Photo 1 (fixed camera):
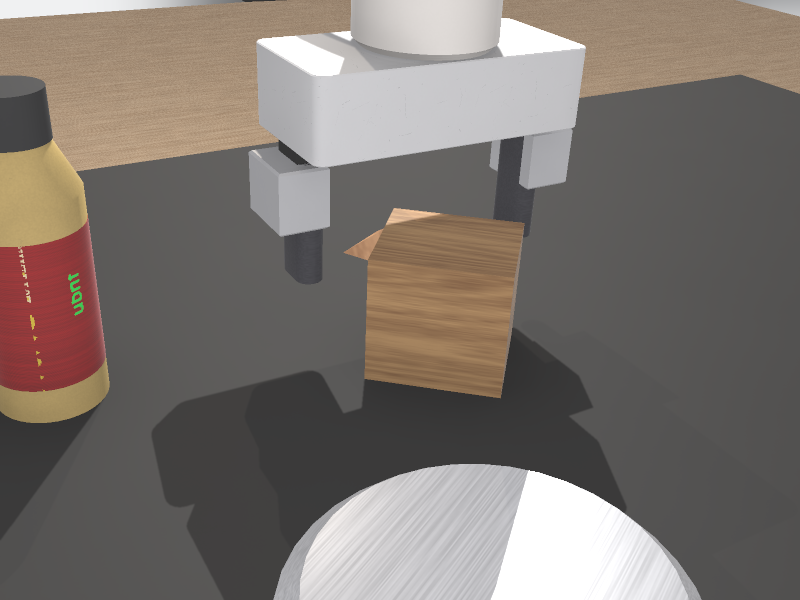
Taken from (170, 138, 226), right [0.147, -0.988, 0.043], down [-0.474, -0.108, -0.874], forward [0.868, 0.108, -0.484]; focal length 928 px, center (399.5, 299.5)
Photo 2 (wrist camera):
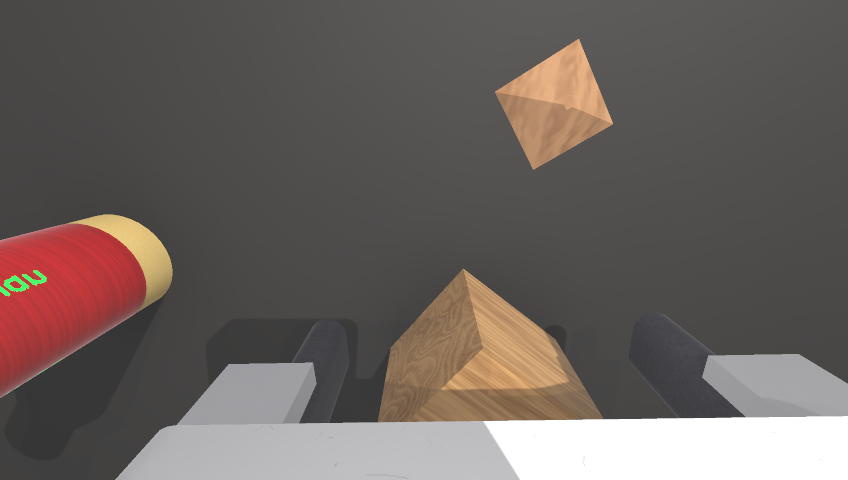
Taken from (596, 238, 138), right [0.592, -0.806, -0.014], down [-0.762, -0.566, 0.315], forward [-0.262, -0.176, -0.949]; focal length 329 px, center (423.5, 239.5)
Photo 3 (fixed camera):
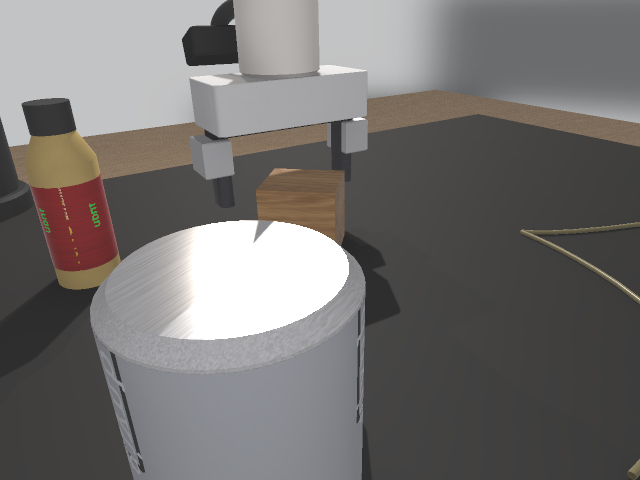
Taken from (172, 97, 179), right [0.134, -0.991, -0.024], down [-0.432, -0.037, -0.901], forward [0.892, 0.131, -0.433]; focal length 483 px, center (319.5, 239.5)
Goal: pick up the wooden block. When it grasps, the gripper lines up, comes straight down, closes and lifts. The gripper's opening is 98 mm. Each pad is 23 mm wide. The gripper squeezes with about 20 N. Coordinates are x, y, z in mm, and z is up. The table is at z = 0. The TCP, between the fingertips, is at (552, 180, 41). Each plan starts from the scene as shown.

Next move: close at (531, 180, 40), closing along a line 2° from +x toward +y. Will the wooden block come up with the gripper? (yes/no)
yes

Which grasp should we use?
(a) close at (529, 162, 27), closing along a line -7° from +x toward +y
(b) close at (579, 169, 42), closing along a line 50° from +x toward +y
(a)

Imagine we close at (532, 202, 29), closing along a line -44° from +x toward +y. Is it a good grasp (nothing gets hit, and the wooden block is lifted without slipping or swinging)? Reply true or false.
false

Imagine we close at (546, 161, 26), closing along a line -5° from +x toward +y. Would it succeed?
Yes.

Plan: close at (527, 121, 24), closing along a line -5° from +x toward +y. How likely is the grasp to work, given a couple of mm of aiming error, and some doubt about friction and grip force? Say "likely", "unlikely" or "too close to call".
too close to call

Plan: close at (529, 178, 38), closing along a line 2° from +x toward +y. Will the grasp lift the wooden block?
Yes.

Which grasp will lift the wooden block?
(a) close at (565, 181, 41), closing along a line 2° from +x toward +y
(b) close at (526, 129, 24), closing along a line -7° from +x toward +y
(b)

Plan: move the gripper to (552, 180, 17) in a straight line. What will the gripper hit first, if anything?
Nothing

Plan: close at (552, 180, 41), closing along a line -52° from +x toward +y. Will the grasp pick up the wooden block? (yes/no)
no

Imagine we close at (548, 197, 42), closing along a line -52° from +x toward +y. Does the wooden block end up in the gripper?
No.

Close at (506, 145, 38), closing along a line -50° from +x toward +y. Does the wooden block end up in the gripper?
No

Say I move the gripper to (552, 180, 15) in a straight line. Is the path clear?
Yes

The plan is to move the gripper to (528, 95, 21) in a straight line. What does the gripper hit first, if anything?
The wooden block
